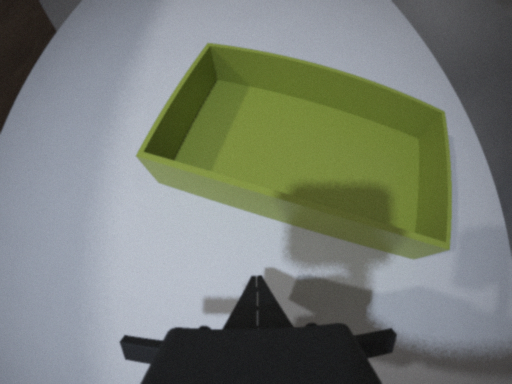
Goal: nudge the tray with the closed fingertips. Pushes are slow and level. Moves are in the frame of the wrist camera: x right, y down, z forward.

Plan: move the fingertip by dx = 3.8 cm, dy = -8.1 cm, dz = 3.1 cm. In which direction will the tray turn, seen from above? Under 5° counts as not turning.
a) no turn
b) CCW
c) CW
a

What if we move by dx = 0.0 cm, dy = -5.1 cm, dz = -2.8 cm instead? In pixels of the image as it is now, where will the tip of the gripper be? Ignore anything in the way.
(257, 196)
